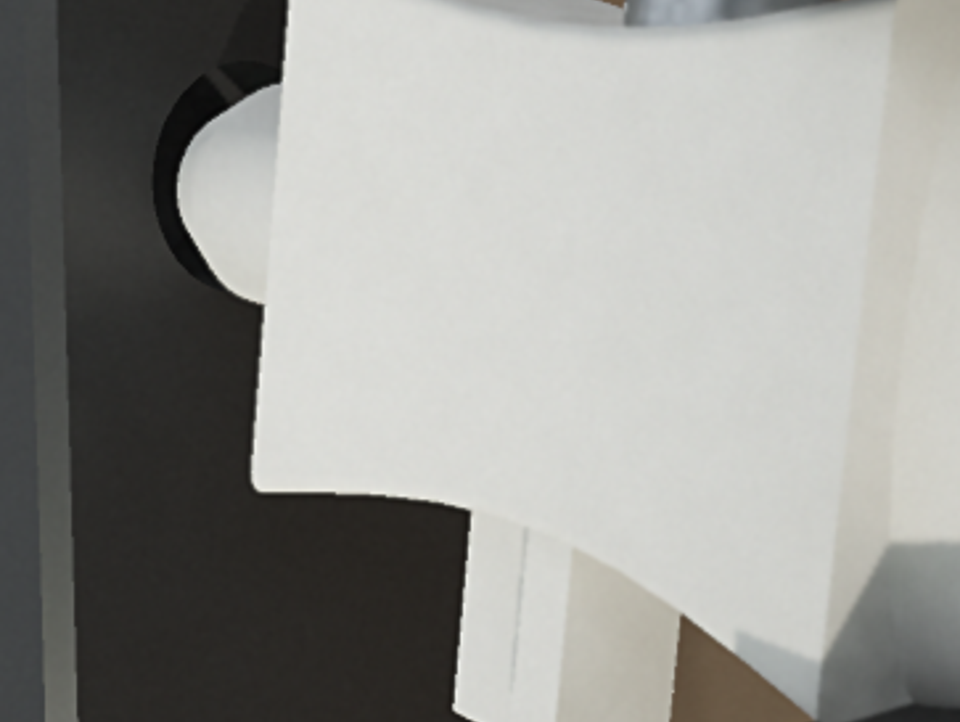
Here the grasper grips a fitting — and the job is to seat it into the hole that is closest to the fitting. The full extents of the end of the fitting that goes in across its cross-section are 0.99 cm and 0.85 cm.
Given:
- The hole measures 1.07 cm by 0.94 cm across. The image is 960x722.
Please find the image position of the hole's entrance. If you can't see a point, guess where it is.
[245, 177]
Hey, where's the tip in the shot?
[233, 182]
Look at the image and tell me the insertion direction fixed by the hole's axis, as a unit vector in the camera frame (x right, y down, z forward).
[-0.58, -0.03, 0.82]
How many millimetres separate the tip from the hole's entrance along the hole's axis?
1 mm
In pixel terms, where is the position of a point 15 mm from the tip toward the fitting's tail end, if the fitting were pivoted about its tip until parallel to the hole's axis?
[522, 206]
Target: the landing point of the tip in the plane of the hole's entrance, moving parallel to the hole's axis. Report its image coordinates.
[216, 181]
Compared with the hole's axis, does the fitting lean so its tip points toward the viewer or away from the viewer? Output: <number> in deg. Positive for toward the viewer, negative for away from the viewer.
+1
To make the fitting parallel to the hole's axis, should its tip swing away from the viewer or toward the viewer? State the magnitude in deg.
1° away
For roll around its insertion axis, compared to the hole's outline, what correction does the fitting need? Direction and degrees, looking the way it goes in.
Counterclockwise 3°
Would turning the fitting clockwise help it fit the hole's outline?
No.
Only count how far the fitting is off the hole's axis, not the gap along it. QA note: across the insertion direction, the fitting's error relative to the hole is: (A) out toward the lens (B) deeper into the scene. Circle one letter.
A
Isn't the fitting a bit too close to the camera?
Yes
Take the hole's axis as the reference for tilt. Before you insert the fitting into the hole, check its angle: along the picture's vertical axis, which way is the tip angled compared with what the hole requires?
Up
